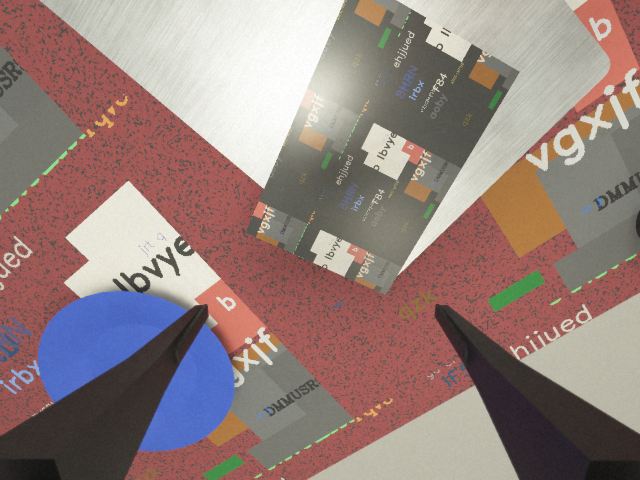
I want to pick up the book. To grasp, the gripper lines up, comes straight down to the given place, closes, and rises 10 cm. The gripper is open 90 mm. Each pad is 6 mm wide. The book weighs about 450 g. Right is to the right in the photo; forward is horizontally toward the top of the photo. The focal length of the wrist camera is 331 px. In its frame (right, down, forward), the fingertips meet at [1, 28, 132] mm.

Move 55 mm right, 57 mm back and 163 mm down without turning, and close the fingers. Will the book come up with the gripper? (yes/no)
no

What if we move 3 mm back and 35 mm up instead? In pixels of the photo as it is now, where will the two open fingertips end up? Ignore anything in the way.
[171, 377] and [472, 378]
